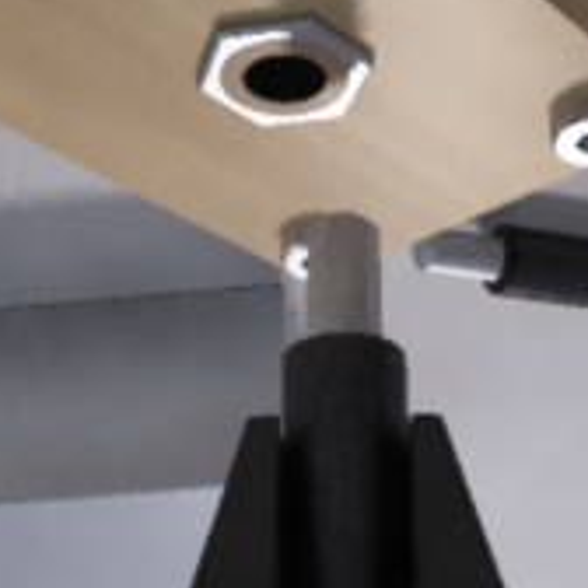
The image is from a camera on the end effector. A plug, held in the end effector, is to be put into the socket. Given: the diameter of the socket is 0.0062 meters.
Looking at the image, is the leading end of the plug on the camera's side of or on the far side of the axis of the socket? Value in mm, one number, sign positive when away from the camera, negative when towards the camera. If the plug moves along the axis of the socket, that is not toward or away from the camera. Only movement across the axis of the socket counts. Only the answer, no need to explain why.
7.9

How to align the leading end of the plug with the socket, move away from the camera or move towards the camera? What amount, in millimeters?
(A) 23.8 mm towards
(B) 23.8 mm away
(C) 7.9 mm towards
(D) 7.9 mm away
C

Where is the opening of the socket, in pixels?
(284, 79)

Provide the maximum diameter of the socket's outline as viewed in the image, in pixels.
85

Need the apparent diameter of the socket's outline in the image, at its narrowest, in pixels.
50

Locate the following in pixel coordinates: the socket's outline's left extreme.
(241, 78)

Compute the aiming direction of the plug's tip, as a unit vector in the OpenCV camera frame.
[-0.01, -0.88, 0.48]

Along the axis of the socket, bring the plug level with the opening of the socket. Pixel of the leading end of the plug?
(341, 140)

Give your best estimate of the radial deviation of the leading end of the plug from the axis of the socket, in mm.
9.0

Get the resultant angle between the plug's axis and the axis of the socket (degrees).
0
